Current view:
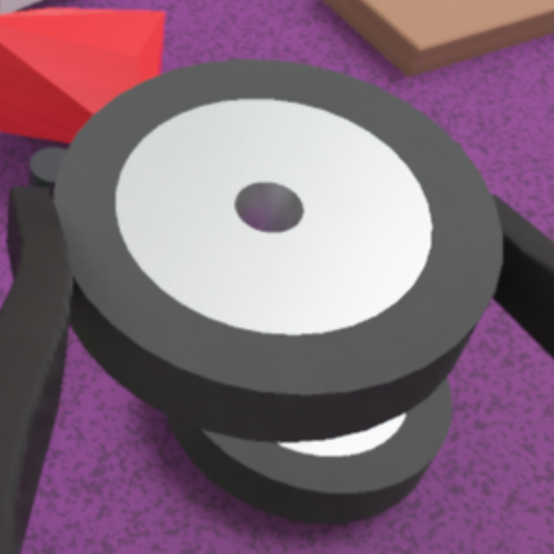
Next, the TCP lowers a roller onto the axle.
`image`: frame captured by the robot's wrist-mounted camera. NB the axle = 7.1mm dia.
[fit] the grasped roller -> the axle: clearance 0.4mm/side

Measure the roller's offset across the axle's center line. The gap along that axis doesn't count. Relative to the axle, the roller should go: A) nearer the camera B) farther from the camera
B
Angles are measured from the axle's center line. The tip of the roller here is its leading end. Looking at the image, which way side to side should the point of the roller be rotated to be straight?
Left
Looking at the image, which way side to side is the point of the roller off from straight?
Right
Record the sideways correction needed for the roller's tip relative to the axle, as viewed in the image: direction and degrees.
Left, 3.1°
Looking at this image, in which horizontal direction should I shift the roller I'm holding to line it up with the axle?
To the left.
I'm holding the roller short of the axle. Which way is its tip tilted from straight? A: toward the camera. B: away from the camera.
B
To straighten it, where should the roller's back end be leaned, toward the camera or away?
It should be leaned away from the camera.
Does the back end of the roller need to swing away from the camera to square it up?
Yes
